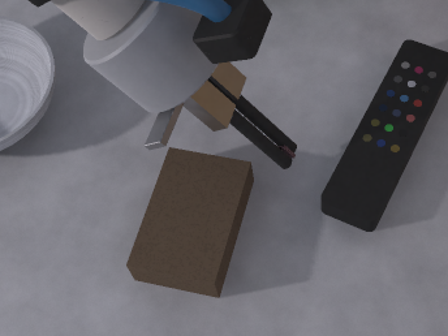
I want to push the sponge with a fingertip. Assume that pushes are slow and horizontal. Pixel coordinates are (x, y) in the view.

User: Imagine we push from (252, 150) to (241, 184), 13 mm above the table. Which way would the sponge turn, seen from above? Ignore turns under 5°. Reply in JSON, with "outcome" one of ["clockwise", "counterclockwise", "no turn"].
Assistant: {"outcome": "clockwise"}
